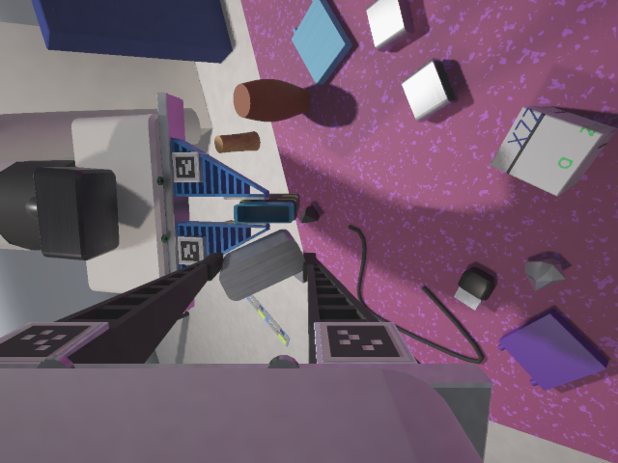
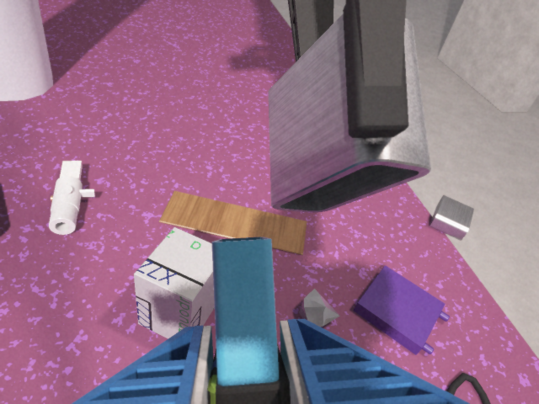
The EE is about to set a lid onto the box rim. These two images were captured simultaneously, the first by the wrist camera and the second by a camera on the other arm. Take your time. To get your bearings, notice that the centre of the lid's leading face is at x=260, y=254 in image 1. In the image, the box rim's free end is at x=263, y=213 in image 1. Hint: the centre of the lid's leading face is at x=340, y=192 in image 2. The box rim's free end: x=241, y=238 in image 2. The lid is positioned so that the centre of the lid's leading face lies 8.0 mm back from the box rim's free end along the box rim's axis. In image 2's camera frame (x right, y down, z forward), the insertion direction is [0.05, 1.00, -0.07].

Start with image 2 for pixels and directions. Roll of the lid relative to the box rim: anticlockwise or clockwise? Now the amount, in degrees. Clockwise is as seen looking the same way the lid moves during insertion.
anticlockwise, 23°
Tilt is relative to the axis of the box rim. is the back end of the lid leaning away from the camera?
yes
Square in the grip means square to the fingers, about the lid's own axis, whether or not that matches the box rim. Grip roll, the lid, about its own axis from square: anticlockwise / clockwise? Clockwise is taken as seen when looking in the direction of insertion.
anticlockwise
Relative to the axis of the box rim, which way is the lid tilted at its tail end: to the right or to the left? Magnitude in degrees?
right, 1°
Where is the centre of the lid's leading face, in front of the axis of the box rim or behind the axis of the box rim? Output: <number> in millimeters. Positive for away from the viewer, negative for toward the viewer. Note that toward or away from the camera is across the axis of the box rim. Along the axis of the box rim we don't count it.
+2
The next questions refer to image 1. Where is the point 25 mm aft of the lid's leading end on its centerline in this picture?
x=262, y=268
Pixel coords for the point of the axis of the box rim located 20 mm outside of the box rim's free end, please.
x=257, y=218
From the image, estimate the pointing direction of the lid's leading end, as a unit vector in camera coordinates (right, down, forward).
[-0.17, -0.20, 0.96]
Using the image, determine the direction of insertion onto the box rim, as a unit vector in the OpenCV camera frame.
[0.00, -0.16, 0.99]
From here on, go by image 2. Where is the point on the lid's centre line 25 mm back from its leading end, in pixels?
x=332, y=78
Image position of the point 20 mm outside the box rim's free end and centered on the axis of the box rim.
x=236, y=137
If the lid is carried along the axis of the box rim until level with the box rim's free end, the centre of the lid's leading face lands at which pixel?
x=342, y=233
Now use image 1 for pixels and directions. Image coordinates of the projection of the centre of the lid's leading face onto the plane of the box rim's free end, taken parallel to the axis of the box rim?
x=262, y=251
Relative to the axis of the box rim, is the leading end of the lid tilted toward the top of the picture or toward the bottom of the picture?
up
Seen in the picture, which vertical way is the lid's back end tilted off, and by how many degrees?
Down, 2°
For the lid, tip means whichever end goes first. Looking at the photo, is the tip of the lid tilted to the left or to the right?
To the left.
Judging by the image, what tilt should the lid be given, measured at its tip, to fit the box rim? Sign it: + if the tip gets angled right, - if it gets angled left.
10°
